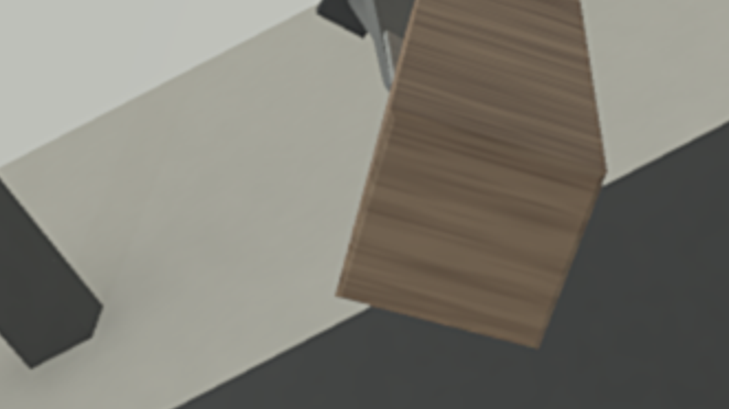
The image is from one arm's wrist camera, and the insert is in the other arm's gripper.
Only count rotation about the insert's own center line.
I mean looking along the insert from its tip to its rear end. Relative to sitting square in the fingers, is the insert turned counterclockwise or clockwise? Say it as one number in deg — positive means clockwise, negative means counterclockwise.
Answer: -16
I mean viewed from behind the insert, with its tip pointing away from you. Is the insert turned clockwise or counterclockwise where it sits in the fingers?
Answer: clockwise
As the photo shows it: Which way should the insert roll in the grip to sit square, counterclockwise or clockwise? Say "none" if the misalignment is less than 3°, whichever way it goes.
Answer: clockwise
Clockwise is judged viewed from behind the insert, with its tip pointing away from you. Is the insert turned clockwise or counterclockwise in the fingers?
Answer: clockwise
